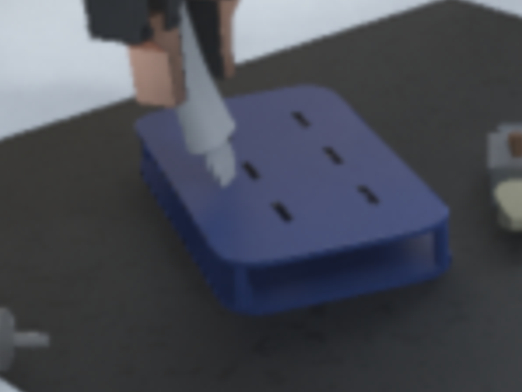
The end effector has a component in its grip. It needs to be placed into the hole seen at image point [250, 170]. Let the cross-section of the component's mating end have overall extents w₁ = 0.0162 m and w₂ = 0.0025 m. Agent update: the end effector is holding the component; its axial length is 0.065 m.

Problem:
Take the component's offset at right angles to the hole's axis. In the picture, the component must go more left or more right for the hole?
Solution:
More right
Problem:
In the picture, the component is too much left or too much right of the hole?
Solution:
Too much left
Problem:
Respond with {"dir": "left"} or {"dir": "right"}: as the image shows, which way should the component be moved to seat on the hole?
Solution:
{"dir": "right"}
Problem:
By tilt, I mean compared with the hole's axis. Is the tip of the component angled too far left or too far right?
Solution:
Too far right
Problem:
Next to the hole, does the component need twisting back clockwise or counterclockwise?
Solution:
counterclockwise
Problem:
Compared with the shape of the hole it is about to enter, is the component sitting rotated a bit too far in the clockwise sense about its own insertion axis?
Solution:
Yes
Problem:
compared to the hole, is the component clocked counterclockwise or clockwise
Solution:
clockwise
